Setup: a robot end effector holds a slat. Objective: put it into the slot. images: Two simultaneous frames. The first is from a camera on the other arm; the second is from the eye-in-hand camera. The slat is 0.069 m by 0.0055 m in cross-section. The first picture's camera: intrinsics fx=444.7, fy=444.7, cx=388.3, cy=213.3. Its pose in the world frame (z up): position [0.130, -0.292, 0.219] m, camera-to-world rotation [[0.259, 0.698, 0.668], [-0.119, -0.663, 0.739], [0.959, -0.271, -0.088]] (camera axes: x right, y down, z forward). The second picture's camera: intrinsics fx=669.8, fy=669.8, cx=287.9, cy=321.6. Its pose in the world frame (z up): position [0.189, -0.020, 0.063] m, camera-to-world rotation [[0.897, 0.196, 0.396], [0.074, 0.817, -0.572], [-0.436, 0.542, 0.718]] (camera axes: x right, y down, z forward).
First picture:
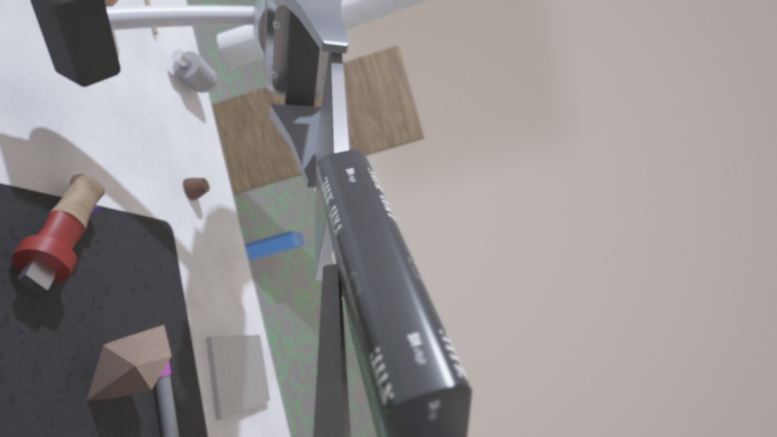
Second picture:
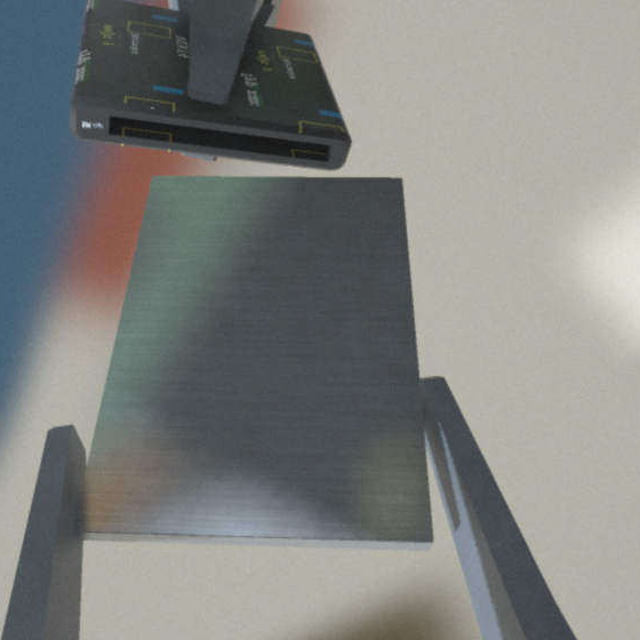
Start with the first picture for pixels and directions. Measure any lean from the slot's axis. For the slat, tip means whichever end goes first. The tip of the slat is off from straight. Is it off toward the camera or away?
away
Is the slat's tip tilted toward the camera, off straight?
No.
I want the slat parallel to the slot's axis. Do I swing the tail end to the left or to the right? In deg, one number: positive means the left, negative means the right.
+11
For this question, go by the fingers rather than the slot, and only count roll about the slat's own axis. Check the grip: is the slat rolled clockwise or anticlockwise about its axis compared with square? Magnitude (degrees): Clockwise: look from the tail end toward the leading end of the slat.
1 deg anticlockwise
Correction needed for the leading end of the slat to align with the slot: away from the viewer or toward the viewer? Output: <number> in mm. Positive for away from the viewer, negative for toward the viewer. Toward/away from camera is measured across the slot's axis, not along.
-10.8
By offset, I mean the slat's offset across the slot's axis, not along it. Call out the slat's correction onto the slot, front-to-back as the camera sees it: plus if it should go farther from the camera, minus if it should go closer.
-10.8 mm
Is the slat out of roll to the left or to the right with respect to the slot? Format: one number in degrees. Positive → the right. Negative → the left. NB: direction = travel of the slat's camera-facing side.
+15
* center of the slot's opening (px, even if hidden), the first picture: (356,260)
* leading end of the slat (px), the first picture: (330,233)
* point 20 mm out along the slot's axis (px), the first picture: (345,224)
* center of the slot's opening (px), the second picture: (224,140)
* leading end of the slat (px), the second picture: (276,183)
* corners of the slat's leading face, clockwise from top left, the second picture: (152,175), (402,177), (400,191), (156,189)
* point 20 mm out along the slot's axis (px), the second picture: (230,177)
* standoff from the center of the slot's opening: 29.6 mm
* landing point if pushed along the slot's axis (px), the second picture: (264,128)
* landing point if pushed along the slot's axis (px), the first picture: (344,286)
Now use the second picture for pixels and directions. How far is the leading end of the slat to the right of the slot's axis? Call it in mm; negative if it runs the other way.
+12.6
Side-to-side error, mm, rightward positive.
12.6 mm
